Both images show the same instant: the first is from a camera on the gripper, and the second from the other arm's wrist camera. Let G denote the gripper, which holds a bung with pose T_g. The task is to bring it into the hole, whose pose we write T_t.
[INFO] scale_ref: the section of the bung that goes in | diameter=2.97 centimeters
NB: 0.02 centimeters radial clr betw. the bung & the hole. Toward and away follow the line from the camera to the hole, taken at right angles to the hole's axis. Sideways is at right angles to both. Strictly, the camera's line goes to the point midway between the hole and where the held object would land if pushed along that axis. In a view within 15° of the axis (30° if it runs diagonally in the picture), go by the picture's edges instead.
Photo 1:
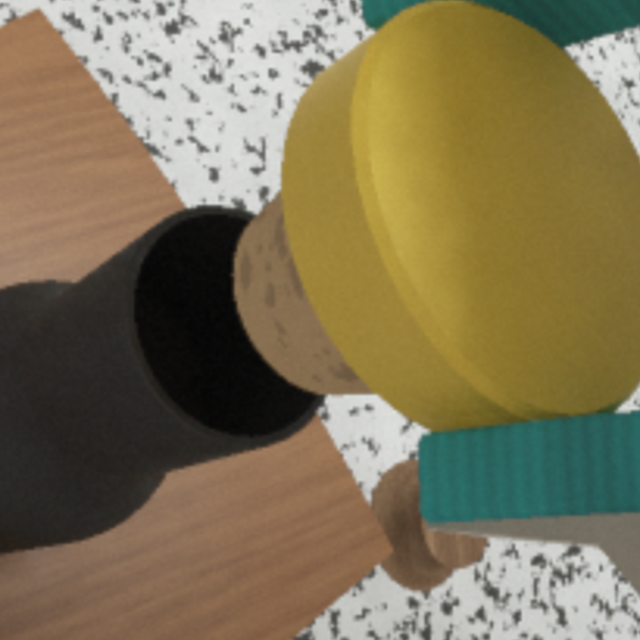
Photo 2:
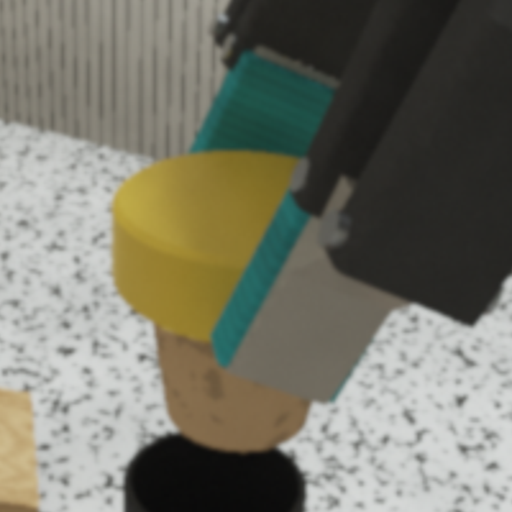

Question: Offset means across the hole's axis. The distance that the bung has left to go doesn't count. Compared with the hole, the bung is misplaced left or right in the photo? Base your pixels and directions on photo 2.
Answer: Right
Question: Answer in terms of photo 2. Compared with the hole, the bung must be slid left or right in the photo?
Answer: Left
